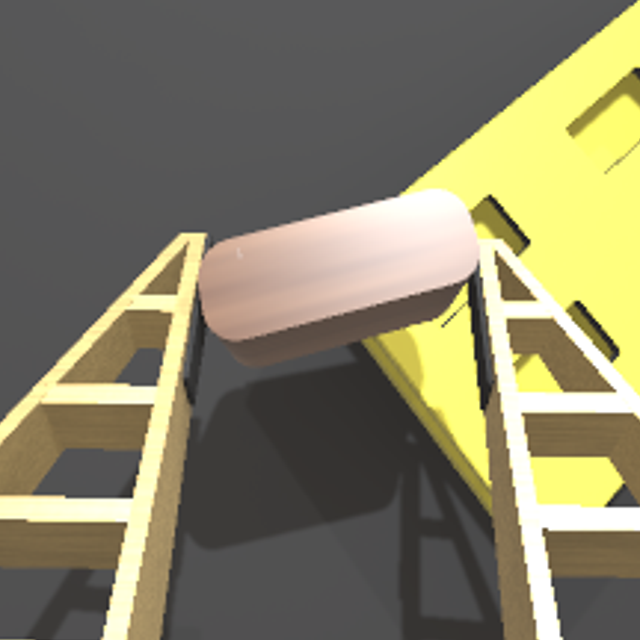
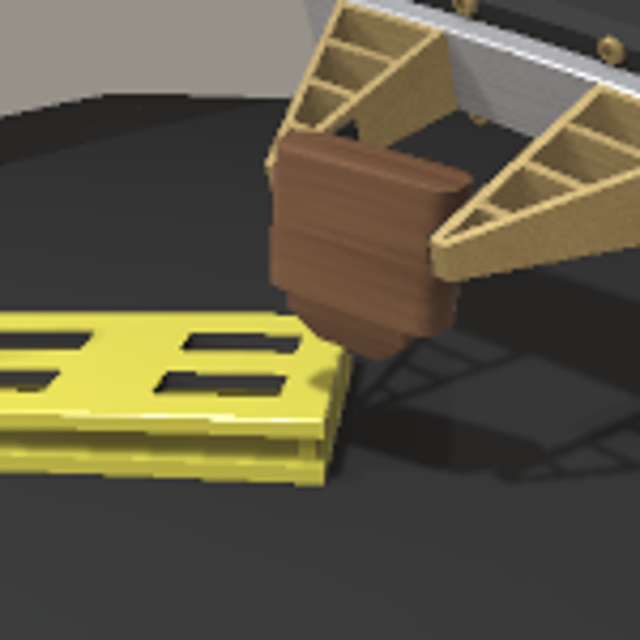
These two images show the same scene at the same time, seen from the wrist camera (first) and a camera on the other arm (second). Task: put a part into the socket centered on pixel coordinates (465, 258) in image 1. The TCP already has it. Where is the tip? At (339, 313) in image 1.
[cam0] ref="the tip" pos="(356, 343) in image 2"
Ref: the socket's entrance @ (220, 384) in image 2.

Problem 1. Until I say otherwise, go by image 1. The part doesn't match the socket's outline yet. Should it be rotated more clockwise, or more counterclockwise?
It should be rotated more counterclockwise.
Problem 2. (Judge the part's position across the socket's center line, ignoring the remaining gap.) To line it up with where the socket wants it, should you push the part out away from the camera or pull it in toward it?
Push out
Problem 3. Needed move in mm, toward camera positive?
-28 mm
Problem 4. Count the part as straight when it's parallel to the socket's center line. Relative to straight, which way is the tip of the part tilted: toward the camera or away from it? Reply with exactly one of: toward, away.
away
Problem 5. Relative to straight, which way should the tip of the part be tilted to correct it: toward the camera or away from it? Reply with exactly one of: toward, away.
toward
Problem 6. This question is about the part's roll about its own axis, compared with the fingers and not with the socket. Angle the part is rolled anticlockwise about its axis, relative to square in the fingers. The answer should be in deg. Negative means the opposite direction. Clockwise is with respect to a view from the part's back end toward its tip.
15.3
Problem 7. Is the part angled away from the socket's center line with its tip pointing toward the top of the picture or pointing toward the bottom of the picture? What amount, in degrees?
Down, 8.4°
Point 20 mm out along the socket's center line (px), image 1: (505, 239)
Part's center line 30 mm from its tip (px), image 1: (340, 271)
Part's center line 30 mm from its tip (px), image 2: (369, 189)
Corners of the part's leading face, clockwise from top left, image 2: (317, 338), (334, 325), (396, 348), (380, 361)
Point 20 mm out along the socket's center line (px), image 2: (215, 285)
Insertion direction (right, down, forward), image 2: [0.06, 0.87, 0.50]
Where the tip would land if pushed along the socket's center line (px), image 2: (356, 404)
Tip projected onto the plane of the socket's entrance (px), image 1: (326, 319)
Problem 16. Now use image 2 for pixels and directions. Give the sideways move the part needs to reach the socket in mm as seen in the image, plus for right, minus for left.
-26 mm
